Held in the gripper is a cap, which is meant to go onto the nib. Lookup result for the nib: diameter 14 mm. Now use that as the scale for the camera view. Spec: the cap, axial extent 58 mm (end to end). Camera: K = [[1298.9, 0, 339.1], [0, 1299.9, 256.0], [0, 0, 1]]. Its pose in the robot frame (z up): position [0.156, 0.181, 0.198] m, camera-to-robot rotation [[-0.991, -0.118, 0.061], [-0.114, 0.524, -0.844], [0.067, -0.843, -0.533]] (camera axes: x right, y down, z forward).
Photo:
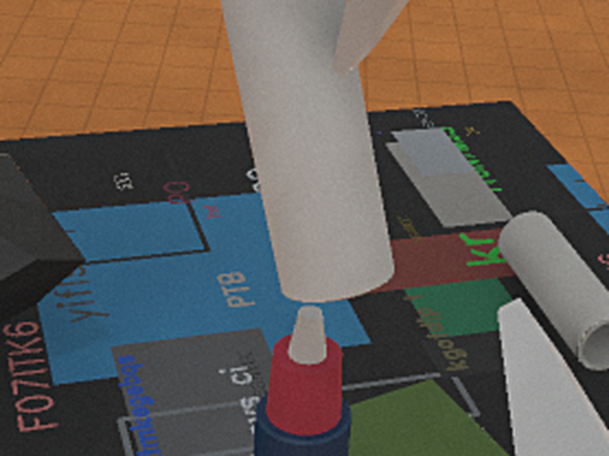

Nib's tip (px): [310, 312]
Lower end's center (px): [338, 280]
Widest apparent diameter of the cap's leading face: 114 px
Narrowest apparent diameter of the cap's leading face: 38 px
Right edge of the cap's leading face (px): [394, 271]
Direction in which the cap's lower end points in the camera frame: [0.18, 0.93, 0.31]
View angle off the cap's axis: 71°
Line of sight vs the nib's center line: 55°
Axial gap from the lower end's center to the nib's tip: 16 mm
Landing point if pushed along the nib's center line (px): [331, 362]
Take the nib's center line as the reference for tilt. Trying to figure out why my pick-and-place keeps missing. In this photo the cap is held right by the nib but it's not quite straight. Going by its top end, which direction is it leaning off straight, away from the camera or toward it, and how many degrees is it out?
Away from the camera, 13°
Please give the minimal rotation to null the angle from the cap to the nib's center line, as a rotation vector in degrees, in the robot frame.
[-12, -16, 0]
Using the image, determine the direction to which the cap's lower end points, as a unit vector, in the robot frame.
[-0.27, 0.20, -0.94]
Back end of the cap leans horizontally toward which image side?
Left
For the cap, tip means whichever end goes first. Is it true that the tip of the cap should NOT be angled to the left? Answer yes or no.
no
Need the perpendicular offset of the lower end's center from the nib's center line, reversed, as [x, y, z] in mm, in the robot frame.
[5.5, -13.8, 0.0]
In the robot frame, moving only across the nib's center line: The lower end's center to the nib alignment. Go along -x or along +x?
+x
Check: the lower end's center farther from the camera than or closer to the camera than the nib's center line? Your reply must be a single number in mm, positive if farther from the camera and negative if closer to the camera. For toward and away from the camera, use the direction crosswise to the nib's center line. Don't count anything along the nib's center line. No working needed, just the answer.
-14
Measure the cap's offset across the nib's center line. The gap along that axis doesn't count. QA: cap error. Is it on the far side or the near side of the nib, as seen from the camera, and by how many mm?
Near side, 14 mm
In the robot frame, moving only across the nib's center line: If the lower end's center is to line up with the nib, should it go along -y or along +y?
-y
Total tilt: 20°
